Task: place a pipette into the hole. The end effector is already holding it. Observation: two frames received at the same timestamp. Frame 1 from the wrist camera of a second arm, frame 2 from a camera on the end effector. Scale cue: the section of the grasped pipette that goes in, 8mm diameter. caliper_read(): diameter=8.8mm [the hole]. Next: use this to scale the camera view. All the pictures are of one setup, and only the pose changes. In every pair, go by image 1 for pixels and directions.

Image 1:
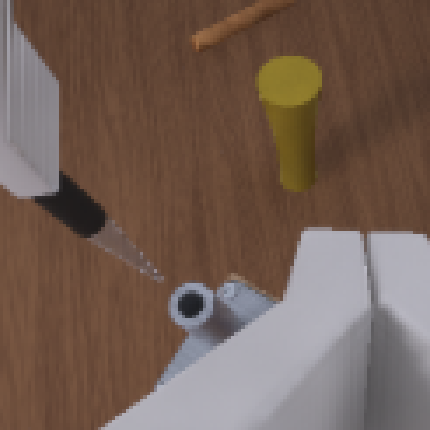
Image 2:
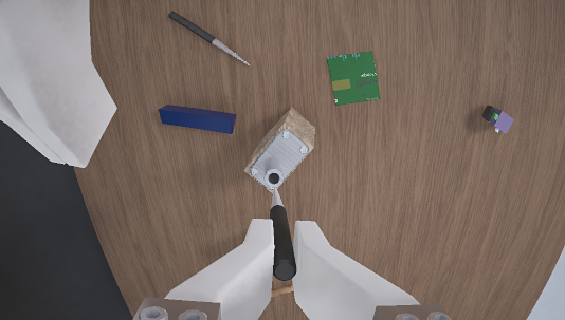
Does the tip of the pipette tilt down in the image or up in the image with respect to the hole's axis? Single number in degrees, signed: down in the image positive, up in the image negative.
0

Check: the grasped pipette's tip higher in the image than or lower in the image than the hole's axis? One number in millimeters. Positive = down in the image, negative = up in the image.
0.0

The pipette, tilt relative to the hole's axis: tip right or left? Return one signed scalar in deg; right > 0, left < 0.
0

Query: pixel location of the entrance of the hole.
[191, 304]

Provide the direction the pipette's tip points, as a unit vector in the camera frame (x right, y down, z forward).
[0.18, 0.31, 0.93]

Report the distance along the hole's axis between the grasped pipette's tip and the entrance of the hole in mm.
Can't tell exactly from this far: about 21 to 51 mm. A closer look would help.

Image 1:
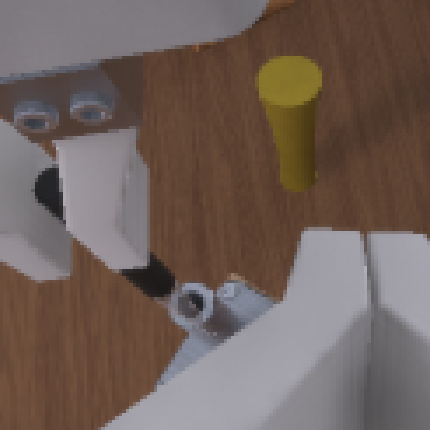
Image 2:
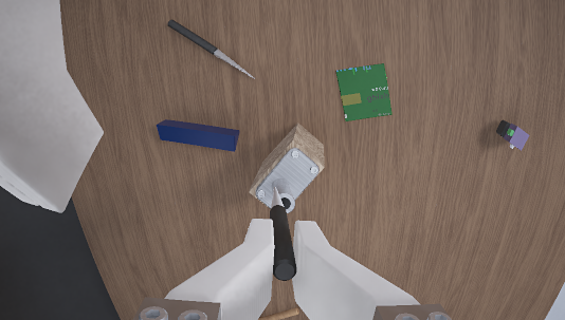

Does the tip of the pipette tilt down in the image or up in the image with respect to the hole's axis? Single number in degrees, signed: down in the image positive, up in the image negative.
+2

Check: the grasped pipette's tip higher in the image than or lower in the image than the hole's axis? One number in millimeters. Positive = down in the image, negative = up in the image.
+10.5

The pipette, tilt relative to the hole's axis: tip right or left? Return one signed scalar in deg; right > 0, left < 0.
0

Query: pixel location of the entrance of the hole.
[191, 304]

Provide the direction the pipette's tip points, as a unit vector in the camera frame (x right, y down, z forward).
[0.18, 0.34, 0.92]

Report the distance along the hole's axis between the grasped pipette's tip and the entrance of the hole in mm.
Can't tell exactly from this far: about 0 to 24 mm. A closer look would help.

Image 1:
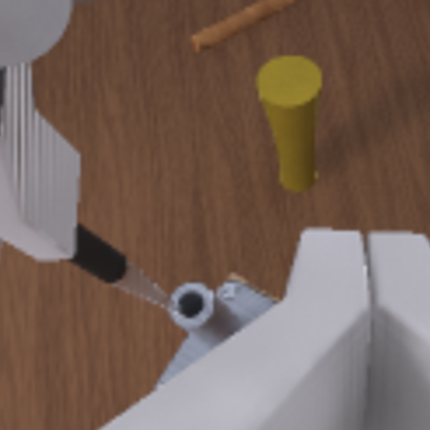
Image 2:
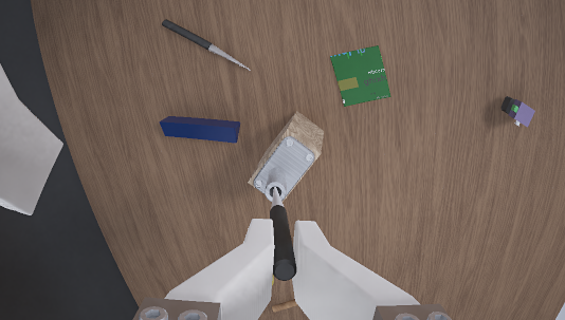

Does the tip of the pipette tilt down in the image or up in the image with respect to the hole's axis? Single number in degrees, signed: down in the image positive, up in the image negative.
0

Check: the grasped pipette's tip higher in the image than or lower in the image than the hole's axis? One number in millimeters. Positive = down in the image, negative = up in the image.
+5.0

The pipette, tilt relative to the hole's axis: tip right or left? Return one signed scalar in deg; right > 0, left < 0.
+3

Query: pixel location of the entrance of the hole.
[191, 304]

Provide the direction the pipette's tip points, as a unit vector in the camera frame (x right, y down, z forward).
[0.24, 0.30, 0.92]

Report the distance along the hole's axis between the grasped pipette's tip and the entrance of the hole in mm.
Can't tell exactly from this far: about 0 to 30 mm. A closer look would help.

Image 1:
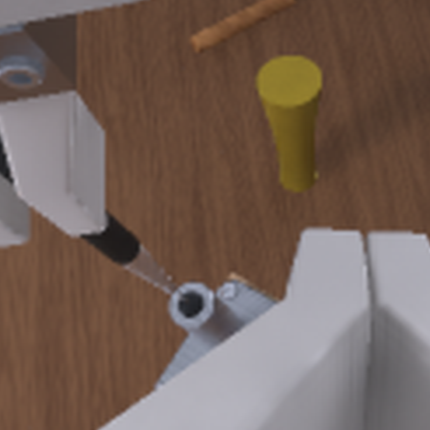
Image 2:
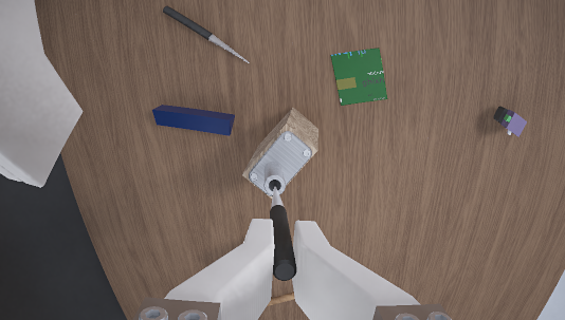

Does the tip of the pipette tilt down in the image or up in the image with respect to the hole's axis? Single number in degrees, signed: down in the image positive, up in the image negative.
0

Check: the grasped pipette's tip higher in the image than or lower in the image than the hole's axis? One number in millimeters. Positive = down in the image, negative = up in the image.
+0.1

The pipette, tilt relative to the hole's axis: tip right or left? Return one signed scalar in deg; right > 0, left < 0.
0

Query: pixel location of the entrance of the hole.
[191, 304]

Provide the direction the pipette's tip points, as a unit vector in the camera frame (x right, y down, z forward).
[0.18, 0.31, 0.93]

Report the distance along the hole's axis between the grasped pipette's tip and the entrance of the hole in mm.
Can't tell exactly from this far: about 0 to 29 mm. A closer look would help.

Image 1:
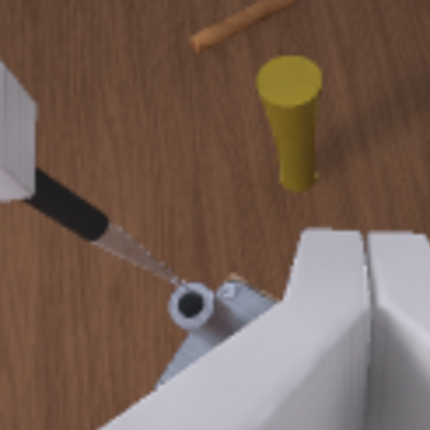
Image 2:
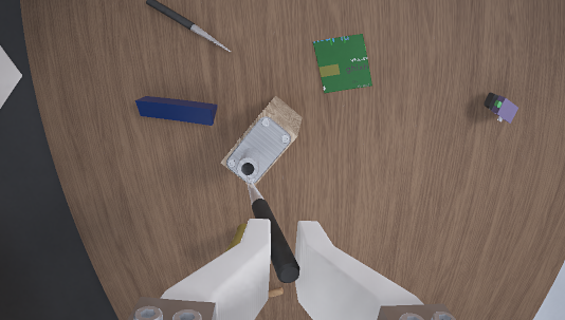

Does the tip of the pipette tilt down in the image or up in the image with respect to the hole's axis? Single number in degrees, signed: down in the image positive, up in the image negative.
+4

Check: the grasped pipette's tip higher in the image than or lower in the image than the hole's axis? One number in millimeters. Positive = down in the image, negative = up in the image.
-4.5

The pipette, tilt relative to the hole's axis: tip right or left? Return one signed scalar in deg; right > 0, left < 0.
+11

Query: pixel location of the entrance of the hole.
[191, 304]

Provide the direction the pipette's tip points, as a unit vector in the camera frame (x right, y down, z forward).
[0.37, 0.35, 0.86]

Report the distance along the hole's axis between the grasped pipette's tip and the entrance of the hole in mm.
Can't tell exactly from this far: about 0 to 27 mm. A closer look would help.

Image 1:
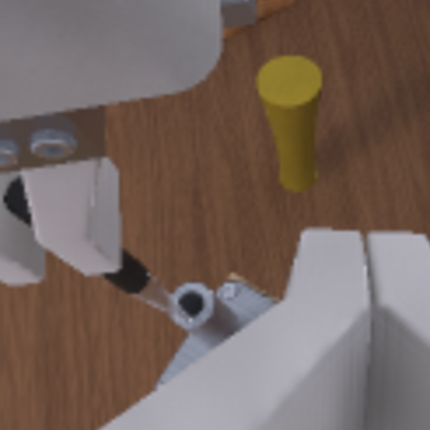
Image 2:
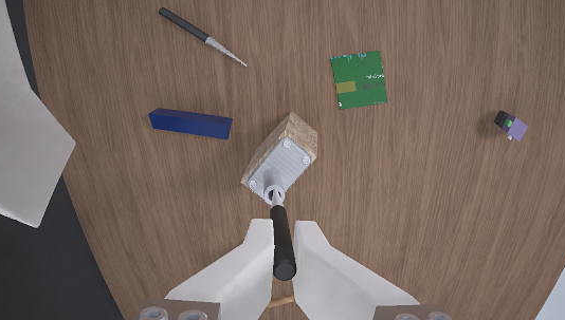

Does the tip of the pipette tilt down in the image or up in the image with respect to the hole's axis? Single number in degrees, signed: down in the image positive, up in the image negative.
-1

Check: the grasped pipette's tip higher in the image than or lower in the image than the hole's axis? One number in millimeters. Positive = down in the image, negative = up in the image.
+5.7

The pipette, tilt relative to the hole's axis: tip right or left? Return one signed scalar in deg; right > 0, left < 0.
-1

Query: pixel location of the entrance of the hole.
[191, 304]

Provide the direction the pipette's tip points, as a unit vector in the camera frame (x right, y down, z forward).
[0.17, 0.29, 0.94]

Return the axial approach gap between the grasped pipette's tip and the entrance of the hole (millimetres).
0.2
